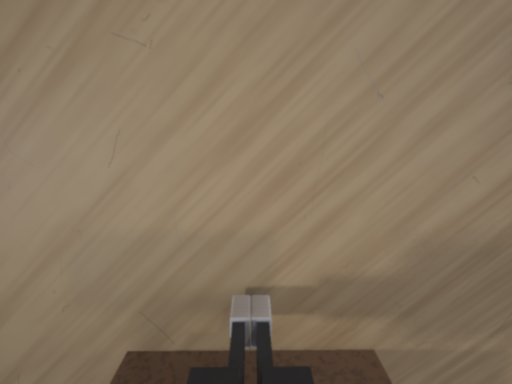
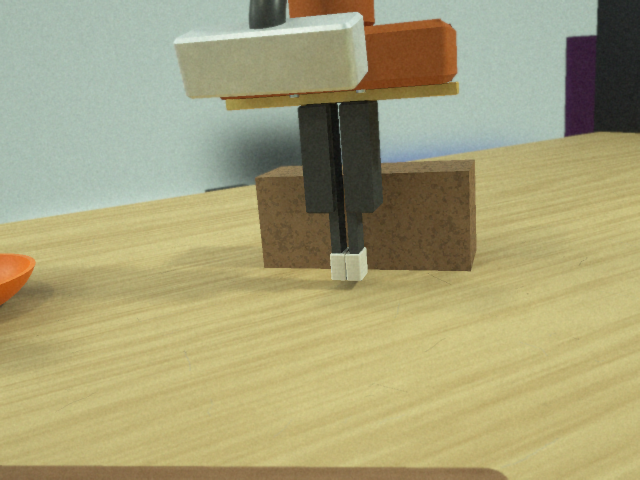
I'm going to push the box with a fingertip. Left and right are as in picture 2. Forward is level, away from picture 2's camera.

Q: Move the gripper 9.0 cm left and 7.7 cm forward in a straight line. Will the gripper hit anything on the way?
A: Yes
